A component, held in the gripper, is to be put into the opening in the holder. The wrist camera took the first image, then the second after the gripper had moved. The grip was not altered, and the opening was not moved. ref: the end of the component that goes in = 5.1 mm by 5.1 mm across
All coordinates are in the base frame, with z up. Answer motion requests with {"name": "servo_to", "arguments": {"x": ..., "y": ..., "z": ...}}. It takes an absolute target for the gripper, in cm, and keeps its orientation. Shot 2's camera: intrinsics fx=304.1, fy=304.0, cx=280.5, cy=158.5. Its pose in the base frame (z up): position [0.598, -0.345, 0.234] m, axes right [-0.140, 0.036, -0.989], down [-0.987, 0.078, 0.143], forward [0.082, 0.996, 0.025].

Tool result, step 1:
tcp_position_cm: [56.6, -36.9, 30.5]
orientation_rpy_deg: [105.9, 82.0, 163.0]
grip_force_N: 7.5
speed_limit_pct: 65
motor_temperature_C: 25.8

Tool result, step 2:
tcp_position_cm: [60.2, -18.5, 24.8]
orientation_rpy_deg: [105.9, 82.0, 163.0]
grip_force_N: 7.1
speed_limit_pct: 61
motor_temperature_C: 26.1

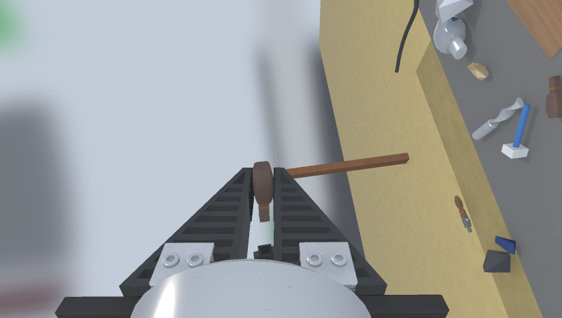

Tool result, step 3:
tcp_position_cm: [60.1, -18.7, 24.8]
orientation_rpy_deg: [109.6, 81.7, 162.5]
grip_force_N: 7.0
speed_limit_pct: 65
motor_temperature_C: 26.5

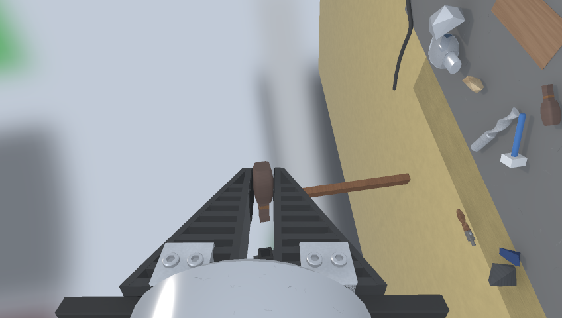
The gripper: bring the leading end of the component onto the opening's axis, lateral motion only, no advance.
{"name": "servo_to", "arguments": {"x": 60.1, "y": -18.7, "z": 24.8}}
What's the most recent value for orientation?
[109.6, 81.7, 162.5]
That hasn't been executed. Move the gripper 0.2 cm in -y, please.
{"name": "servo_to", "arguments": {"x": 60.1, "y": -18.9, "z": 24.8}}
